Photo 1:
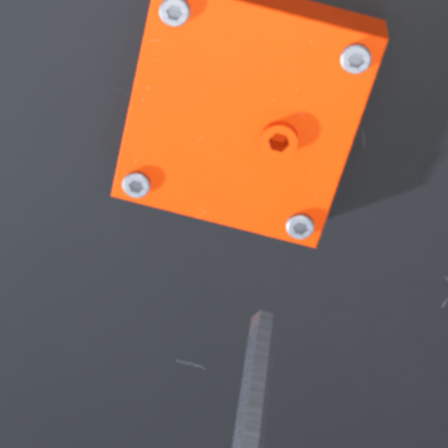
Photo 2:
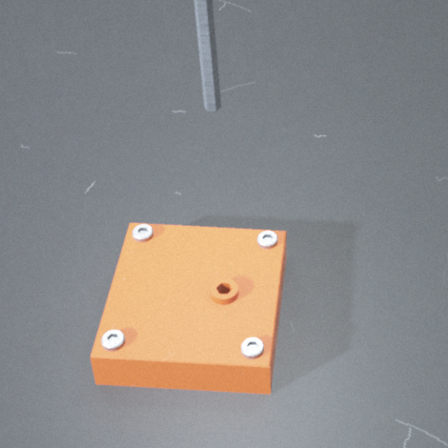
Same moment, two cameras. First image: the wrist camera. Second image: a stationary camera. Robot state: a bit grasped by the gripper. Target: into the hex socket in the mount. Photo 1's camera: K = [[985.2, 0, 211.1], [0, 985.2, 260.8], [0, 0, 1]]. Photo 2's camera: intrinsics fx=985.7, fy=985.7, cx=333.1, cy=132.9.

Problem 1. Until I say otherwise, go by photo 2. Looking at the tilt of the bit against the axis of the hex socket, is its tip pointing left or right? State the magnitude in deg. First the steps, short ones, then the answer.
Tip at (213, 107)
30 mm back along its center line: (203, 5)
If it were straight, that would be at (206, 7)
The difference has a component of 2.8 px left
At about 4.26 px/mm, that's 2.8 / 4.26 = 0.7 mm
Its back end leans asin(0.7 / 30) = 1° that way, so its tip points right
Final answer: 1° right

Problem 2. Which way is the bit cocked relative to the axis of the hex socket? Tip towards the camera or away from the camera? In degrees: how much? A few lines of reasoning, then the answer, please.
Tip at (213, 107)
30 mm back along its center line: (203, 5)
If it were straight, that would be at (206, 7)
The difference has a component of 2.4 px away from the camera
At about 2.27 px/mm, that's 2.4 / 2.27 = 1.1 mm
Its back end leans asin(1.1 / 30) = 2° that way, so its tip points towards the camera
Final answer: 2° towards
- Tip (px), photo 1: (264, 320)
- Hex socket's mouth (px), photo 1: (278, 142)
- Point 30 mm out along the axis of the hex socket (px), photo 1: (273, 206)
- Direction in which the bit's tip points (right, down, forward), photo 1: [0.12, -0.50, 0.86]
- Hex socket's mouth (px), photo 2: (224, 288)
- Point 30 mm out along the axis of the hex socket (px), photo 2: (219, 216)
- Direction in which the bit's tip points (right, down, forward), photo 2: [0.00, 0.79, 0.61]
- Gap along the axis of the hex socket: 68.8 mm
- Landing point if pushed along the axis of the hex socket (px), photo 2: (224, 288)
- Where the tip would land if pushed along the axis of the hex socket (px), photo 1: (279, 142)

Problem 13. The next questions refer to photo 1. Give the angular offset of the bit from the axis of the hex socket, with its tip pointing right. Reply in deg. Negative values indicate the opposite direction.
1

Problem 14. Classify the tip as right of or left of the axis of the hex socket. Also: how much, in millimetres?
0.1 mm right
